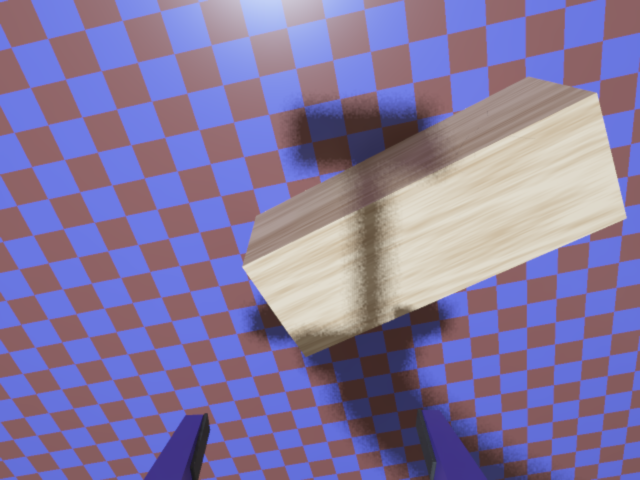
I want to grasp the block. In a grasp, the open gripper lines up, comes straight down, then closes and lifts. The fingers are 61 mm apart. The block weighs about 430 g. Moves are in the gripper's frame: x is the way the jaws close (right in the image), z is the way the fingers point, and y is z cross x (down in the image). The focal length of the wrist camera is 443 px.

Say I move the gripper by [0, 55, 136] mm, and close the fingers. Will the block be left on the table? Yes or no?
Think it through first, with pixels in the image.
Open fingertips: [263, 308] and [360, 307]
Their height above the table: 24 mm
Way in: clear.
The fingers overlap it by 40 mm from their tips.
They meet a corner or a slope.
That's too steep for friction to hold.
Answer: Yes

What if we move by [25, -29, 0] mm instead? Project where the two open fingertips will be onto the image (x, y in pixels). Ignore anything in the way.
[290, 339] and [518, 335]

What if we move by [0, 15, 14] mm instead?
[221, 419] and [401, 415]

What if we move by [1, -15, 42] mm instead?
[230, 299] and [397, 297]

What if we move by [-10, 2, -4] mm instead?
[173, 439] and [385, 434]

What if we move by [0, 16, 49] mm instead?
[237, 353] and [386, 351]

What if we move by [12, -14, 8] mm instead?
[249, 365] and [454, 361]

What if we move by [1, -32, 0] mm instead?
[200, 334] and [432, 330]
